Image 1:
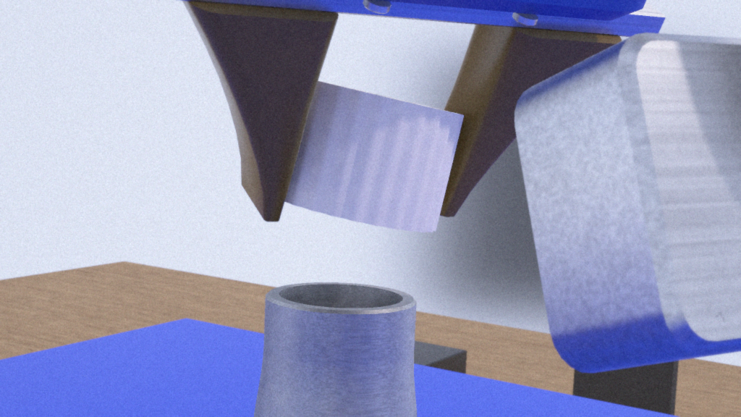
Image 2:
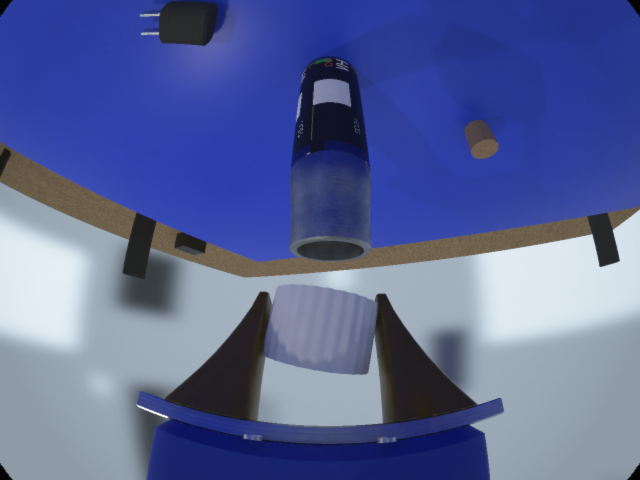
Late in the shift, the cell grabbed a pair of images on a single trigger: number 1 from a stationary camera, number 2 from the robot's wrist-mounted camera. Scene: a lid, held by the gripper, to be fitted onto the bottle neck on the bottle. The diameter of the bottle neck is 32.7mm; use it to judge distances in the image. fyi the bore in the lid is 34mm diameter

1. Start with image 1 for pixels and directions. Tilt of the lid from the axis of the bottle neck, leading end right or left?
Left
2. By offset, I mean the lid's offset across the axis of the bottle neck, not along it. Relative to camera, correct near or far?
Near
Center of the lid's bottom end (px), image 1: [347, 208]
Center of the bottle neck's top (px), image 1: [341, 295]
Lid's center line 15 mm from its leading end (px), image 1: [363, 141]
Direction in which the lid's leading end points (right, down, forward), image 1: [-0.23, 0.97, 0.10]
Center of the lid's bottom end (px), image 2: [326, 299]
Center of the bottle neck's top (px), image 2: [330, 252]
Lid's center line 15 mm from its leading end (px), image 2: [319, 337]
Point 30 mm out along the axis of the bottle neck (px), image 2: [329, 328]
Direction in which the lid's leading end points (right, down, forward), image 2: [0.18, -0.89, 0.41]
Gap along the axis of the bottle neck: 18.7 mm
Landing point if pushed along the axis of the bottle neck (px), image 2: [327, 252]
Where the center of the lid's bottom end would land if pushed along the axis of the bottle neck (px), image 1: [343, 294]
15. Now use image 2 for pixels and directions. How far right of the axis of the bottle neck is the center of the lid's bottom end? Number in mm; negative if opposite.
-1.2
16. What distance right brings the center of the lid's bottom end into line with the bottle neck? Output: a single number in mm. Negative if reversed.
1.2
